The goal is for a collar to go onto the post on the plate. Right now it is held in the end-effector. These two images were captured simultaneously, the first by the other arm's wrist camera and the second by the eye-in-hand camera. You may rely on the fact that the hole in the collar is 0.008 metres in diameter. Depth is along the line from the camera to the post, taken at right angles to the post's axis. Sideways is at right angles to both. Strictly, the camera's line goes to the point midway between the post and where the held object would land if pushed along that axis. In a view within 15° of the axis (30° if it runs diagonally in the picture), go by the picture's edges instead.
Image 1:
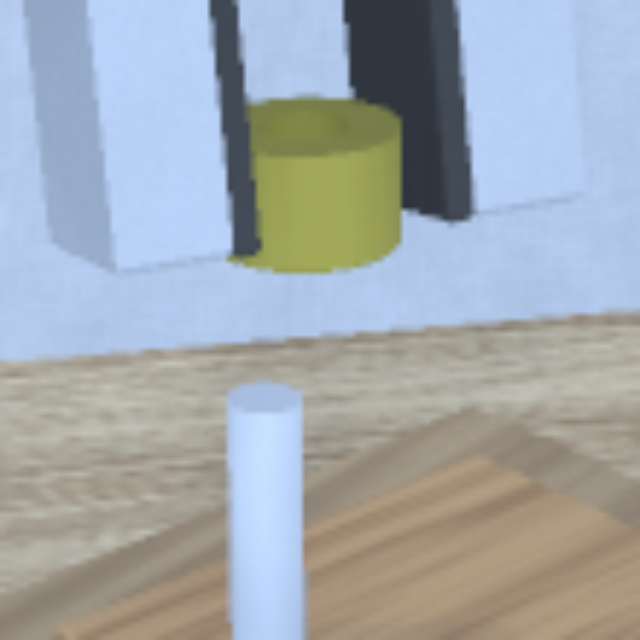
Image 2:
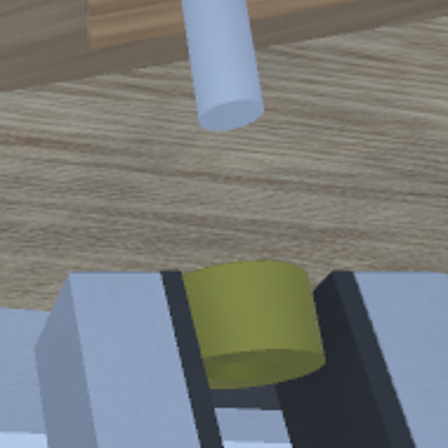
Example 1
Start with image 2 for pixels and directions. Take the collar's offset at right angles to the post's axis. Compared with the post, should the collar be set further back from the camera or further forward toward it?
Further forward
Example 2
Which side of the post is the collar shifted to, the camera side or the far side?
The far side, 7 mm.
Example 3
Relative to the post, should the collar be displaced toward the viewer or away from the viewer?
Toward the viewer
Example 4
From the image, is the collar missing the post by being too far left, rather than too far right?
Yes
